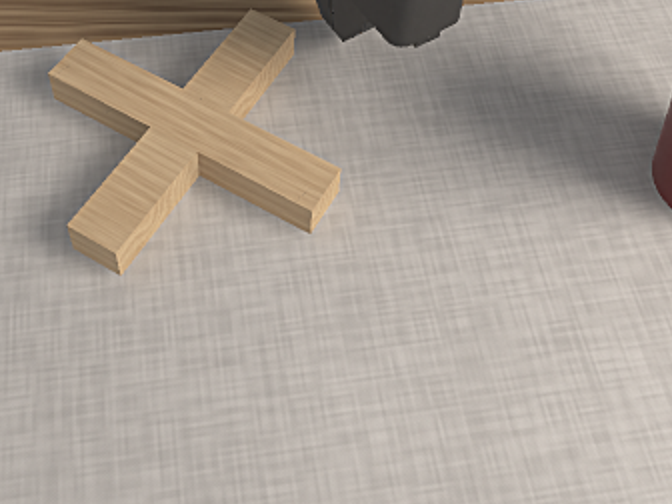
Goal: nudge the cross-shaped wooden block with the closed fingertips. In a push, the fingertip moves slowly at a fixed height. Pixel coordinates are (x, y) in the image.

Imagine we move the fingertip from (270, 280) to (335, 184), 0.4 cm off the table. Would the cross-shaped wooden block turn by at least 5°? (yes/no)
yes
